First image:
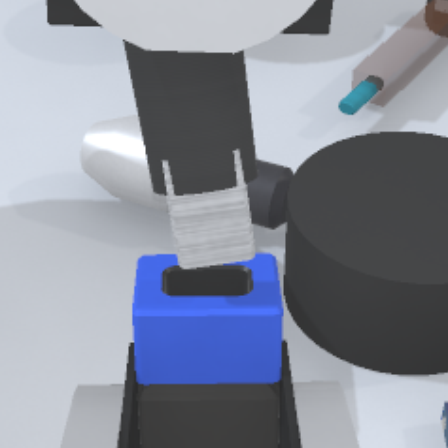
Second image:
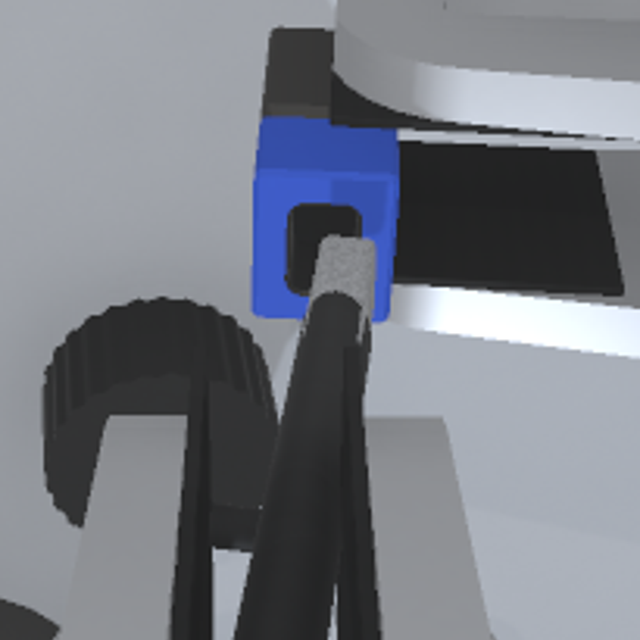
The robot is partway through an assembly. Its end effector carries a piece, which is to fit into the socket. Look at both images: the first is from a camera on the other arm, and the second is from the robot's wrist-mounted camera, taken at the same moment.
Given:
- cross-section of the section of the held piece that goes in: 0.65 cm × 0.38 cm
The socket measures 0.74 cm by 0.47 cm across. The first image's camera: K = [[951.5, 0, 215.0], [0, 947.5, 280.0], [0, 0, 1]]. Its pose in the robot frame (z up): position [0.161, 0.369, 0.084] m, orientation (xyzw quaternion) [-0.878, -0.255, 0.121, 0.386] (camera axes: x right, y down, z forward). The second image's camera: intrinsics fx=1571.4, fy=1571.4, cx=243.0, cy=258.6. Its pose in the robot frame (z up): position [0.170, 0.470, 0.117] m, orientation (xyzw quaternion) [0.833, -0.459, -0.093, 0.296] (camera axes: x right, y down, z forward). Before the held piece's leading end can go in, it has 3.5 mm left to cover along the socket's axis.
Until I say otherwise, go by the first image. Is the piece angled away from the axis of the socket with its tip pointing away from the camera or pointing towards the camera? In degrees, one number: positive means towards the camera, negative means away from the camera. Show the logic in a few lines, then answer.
Tip at (217, 255)
10 mm back along its center line: (199, 143)
If it were straight, that would be at (216, 147)
The difference has a component of 5.4 px away from the camera
At about 5.07 px/mm, that's 5.4 / 5.07 = 1.1 mm
Its back end leans asin(1.1 / 10) = 6° that way, so its tip points towards the camera
Answer: +6
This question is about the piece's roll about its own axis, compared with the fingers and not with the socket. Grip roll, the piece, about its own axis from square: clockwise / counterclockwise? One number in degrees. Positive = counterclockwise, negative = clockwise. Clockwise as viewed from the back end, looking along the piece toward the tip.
+1
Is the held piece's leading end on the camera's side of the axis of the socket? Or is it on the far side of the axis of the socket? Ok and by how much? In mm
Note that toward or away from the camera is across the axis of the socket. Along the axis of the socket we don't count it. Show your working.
The first image: tip at (217, 255), socket at (207, 280)
The second image: tip at (348, 271), socket at (323, 251)
Let g be the gap along the axis, d the offset away from the first image's camera, and s the offset to the right in the first image
s ≈ 0.9 mm
In the first image it looks 2.1 mm out along the axis: 0.85 g + 0.53 d = 2.1
In the second image it looks 1.8 mm across the axis (right is positive): -1.0 d + 0.01 s = 1.8
Solving: g = 3.6 mm, d = -1.8 mm
Answer: 1.8 mm to the camera's side
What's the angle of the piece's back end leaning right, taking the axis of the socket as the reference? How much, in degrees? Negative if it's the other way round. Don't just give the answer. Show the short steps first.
Tip at (217, 255)
10 mm back along its center line: (199, 143)
If it were straight, that would be at (216, 147)
The difference has a component of 17.0 px left
At about 12.53 px/mm, that's 17.0 / 12.53 = 1.4 mm
Its back end leans asin(1.4 / 10) = 8° that way, so its tip points right
Answer: -8
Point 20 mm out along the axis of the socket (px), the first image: (204, 61)
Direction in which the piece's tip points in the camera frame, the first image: [0.14, 0.89, 0.43]
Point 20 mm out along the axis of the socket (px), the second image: (315, 438)
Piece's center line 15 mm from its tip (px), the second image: (318, 434)
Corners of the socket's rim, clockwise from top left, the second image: (291, 205), (359, 208), (353, 295), (288, 292)
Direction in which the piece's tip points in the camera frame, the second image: [0.17, -0.67, 0.73]
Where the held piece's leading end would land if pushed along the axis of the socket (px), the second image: (349, 242)
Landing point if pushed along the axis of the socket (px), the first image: (217, 290)
